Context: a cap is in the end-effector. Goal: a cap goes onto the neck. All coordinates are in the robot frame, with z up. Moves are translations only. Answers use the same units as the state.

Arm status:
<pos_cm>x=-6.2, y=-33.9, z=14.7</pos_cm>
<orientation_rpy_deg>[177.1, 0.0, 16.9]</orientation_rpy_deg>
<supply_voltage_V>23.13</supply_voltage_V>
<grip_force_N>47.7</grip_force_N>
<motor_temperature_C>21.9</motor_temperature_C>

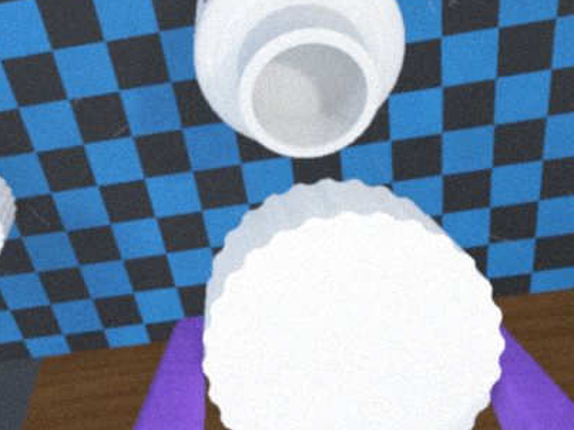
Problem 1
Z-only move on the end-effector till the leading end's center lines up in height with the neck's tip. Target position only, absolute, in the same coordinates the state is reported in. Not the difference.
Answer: x=-6.2, y=-33.9, z=7.5
